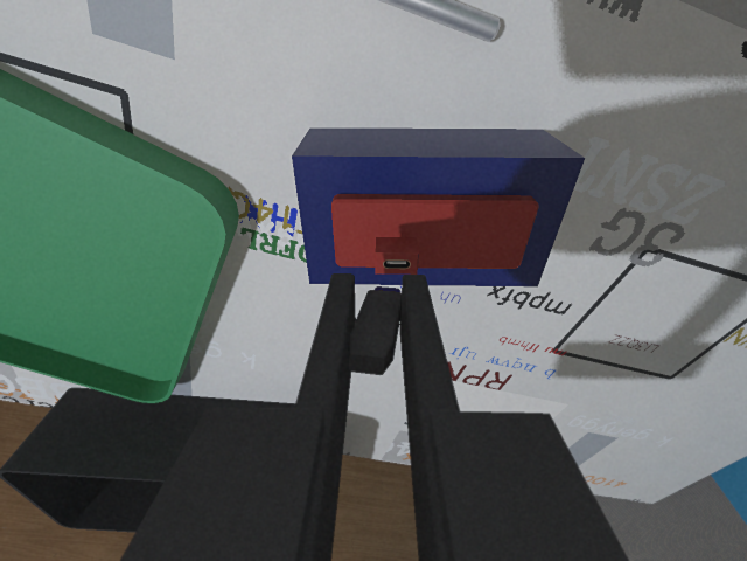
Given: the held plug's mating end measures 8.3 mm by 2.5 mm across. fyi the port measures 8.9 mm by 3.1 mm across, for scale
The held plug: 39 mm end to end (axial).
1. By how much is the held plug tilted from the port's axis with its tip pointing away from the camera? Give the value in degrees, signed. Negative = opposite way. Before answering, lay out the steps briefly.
If it were straight, the held plug would be seen about 39° from end-on
It's seen about 25° from end-on
Its back end leans 39 - 25 = 14° toward the camera, so its tip points away from the camera
Final answer: 14

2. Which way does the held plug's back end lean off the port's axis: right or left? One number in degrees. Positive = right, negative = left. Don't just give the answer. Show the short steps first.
Tip at [387, 290]
30 mm back along its center line: [372, 342]
If it were straight, that would be at [389, 367]
The difference has a component of 14.8 px left
At about 4.16 px/mm, that's 14.8 / 4.16 = 3.6 mm
Its back end leans asin(3.6 / 30) = 7° that way, so its tip points right
Final answer: -7

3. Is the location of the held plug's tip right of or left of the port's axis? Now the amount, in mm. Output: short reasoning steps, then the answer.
Tip at [387, 290], port at [396, 264]
Gap along the axis ≈ 13.9 mm
Pushed straight in, it lands at [387, 265]
Its miss has a component of 9.7 px left
Scale that way ≈ 2.89 px/mm
Offset = 9.7 / 2.89 = 3.4 mm
Final answer: 3.4 mm left

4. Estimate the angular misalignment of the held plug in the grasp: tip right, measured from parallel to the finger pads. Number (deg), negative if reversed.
8

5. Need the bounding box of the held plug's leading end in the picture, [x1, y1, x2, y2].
[374, 286, 400, 294]

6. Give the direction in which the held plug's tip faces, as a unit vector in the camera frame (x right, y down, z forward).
[0.15, -0.38, 0.91]

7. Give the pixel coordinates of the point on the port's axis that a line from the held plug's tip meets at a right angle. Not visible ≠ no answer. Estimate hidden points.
[398, 289]

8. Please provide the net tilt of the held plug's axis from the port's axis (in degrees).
16
